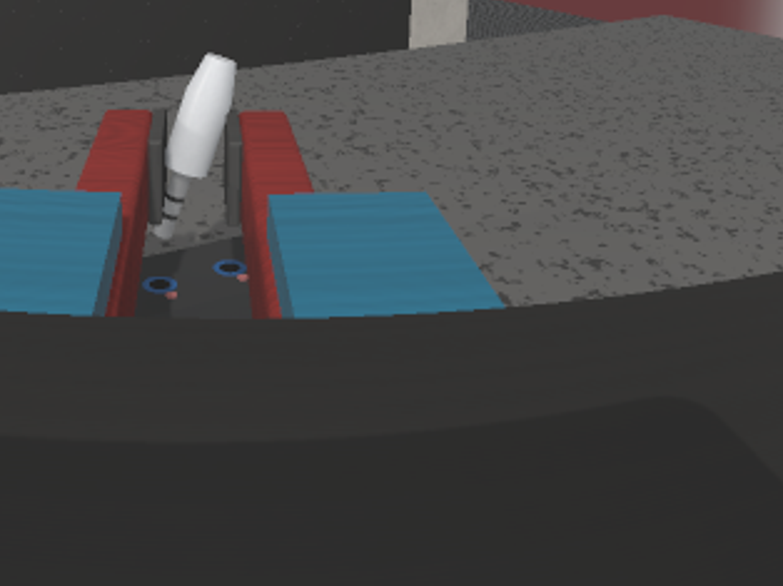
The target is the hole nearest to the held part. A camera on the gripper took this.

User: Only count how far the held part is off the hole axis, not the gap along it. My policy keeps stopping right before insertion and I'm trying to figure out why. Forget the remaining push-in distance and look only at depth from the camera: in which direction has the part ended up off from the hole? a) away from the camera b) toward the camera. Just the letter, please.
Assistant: a

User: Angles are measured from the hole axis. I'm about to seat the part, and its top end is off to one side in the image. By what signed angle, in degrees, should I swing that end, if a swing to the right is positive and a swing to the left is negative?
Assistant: -17.6°

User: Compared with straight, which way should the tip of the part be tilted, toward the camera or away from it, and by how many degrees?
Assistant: Away from the camera, 3.9°

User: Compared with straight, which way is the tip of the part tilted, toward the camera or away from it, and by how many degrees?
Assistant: Toward the camera, 3.9°

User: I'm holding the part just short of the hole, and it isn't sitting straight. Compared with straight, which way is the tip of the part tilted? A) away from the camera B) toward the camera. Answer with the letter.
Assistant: B
